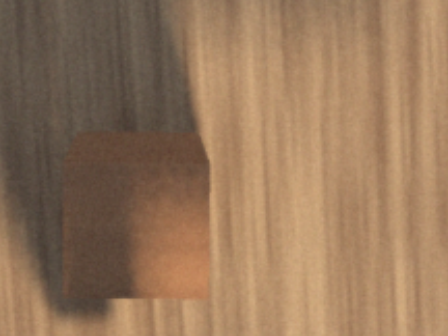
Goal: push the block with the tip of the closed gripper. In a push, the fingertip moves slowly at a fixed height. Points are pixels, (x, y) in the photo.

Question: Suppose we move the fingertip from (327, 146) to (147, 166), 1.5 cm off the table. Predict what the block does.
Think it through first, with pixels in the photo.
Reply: In the photo, it goes mostly left.
The center of mass is at (137, 208).
The push's line passes above the center of mass.
Pushing left, above the center of mass, turns it counterclockwise.
Answer: It slides, and turns counterclockwise by about 30° (seen from above).
